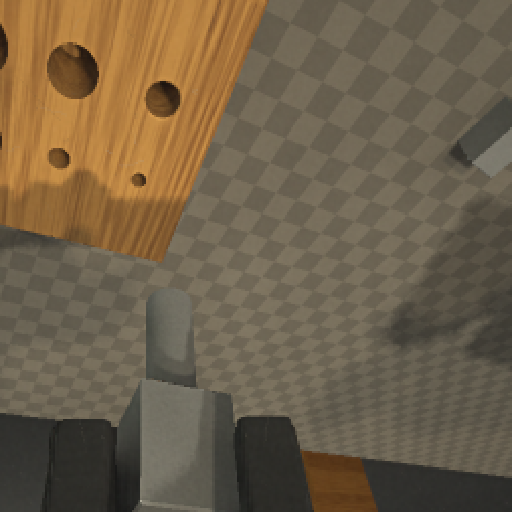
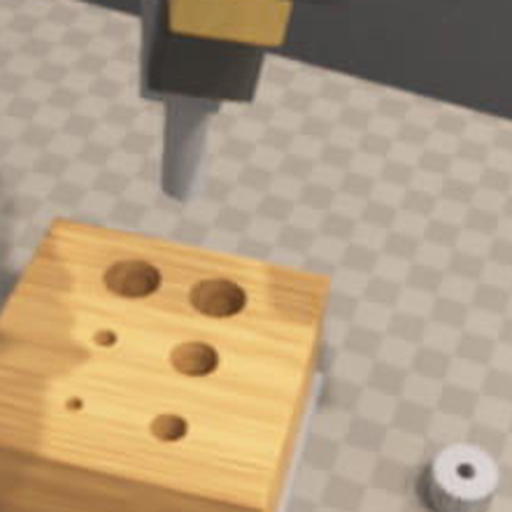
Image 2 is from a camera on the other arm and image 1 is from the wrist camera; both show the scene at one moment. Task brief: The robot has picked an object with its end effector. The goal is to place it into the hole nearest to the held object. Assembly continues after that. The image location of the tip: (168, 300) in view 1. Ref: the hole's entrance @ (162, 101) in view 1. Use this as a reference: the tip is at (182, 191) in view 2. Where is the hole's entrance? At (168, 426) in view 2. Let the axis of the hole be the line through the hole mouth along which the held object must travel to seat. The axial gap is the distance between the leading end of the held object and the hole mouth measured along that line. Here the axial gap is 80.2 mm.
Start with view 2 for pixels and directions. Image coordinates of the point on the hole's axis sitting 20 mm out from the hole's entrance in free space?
(171, 375)
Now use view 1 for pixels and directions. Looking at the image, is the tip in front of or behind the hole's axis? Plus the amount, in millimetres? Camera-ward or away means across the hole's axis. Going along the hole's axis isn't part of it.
0.1 mm in front
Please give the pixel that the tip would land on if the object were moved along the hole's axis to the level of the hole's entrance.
(163, 100)
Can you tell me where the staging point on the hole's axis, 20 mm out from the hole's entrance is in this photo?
(163, 140)
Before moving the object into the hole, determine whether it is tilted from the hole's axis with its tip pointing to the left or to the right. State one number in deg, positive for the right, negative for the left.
0
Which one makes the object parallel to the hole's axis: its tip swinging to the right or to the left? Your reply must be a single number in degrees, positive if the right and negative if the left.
0
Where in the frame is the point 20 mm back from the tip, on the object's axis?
(170, 375)
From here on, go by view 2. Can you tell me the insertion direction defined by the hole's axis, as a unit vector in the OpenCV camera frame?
[-0.09, 0.73, 0.68]
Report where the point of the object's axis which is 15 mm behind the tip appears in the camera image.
(185, 136)
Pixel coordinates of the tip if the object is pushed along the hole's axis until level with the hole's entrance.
(168, 426)
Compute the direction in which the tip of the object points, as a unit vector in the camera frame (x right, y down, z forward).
[-0.09, 0.73, 0.68]
